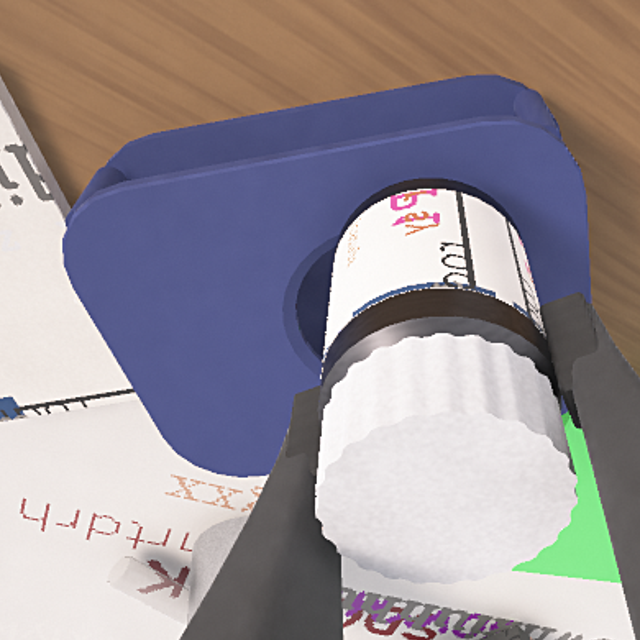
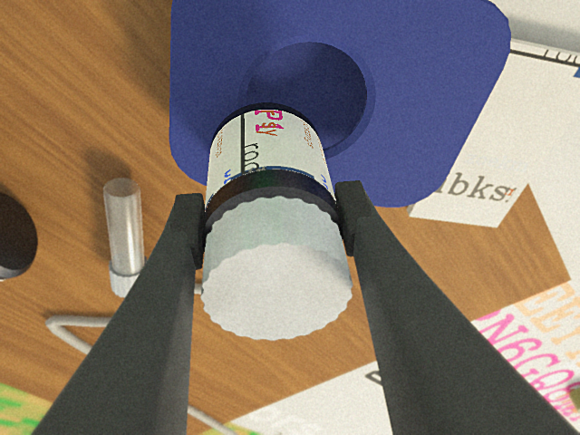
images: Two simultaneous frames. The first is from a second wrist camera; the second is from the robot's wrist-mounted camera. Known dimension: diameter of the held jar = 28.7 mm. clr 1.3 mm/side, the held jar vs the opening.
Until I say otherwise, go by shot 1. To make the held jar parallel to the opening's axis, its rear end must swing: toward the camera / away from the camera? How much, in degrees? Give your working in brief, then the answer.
If it were straight, the held jar would be seen about 31° from end-on
It's seen about 31° from end-on
Its rear end leans 31 - 31 = 0°
Answer: 0°
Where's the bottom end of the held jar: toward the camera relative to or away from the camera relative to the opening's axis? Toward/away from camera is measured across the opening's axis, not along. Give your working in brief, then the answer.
Shot 1: leading end at (430, 259), opening at (390, 319)
Shot 2: leading end at (265, 149), opening at (307, 105)
Let g be the gap along the axis, d the offset away from shot 1's camera, and s the offset to the right in shot 1
s ≈ 7.0 mm
In shot 1 it looks -9.0 mm out along the axis: 0.57 g + 0.82 d - 0.04 s = -9.0
In shot 2 it looks 8.6 mm out along the axis: 0.46 g - 0.76 d - 0.46 s = 8.6
Solving: g = 3.8 mm, d = -13.3 mm
Answer: toward
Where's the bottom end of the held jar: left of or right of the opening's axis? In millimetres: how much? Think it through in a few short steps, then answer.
Leading end at (430, 259), opening at (390, 319)
Gap along the axis ≈ 3.7 mm
Pushed straight in, it lands at (428, 247)
Its miss has a component of 43.0 px right
Scale that way ≈ 6.15 px/mm
Offset = 43.0 / 6.15 = 7.0 mm
Answer: right, 7.0 mm
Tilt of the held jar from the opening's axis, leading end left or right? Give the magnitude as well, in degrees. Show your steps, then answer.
Leading end at (430, 259)
30 mm back along its center line: (439, 386)
If it were straight, that would be at (443, 385)
The difference has a component of 4.4 px left
At about 8.11 px/mm, that's 4.4 / 8.11 = 0.5 mm
Its rear end leans asin(0.5 / 30) = 1° that way, so its leading end points right
Answer: right, 1°
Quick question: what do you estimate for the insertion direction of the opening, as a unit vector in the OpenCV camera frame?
[-0.10, -0.65, 0.75]
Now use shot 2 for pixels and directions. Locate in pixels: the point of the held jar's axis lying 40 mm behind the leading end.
(274, 259)
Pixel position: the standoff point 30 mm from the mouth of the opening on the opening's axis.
(321, 173)
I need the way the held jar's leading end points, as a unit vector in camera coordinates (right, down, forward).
[-0.08, -0.66, 0.75]
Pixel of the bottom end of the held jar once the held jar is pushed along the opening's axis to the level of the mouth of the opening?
(265, 141)
